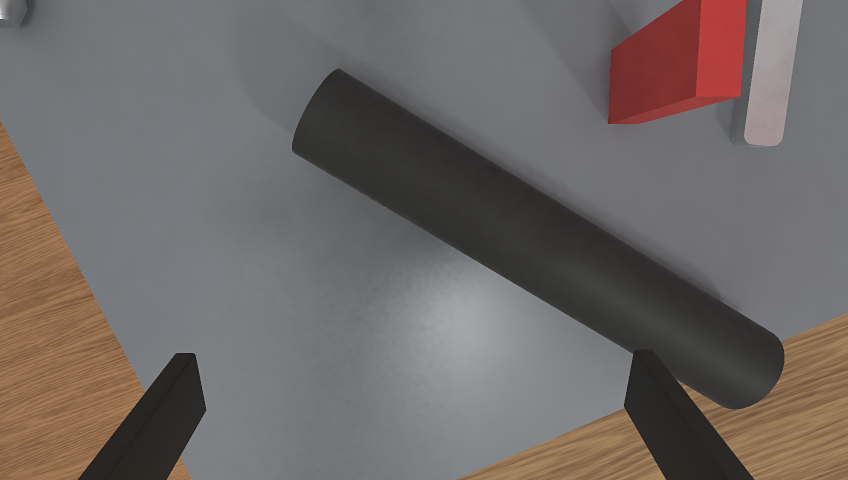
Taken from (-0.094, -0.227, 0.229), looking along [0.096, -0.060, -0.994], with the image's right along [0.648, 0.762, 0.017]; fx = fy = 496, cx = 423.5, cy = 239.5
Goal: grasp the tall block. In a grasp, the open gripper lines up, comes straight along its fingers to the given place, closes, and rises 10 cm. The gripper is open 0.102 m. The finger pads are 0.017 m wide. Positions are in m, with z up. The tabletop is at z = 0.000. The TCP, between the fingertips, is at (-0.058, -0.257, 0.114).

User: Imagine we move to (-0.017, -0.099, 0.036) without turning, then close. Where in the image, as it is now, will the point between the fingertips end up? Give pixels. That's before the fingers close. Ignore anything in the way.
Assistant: (797, 120)

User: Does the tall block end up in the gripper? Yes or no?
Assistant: No

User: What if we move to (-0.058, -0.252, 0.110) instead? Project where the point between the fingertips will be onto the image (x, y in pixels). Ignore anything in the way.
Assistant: (431, 362)

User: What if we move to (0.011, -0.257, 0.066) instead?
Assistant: (544, 469)

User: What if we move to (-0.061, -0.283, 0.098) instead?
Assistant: (335, 409)

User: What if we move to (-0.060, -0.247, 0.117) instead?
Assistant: (444, 350)

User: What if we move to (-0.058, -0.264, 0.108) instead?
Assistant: (396, 386)

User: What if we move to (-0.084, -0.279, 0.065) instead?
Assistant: (316, 307)

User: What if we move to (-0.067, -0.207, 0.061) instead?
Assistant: (512, 206)
